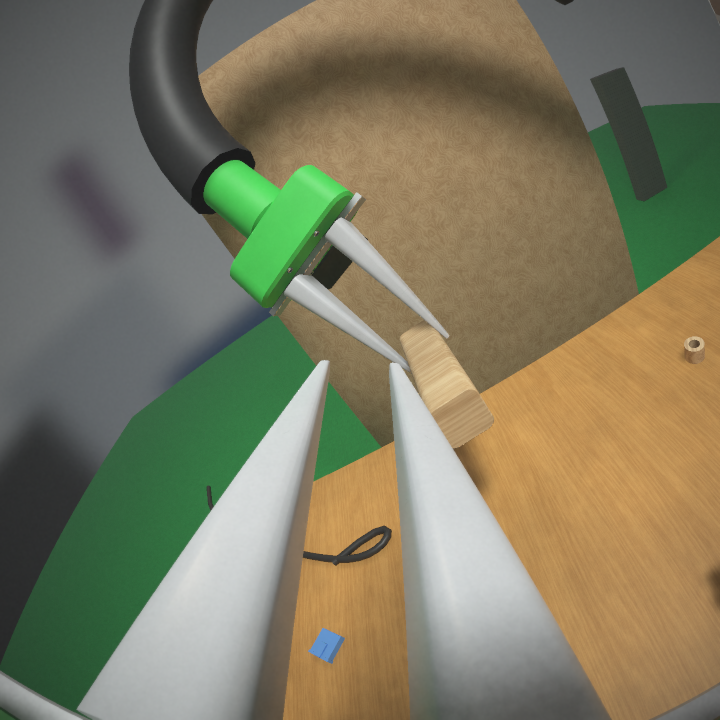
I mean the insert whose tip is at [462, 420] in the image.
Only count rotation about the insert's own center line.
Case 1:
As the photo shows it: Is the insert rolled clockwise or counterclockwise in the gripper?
clockwise
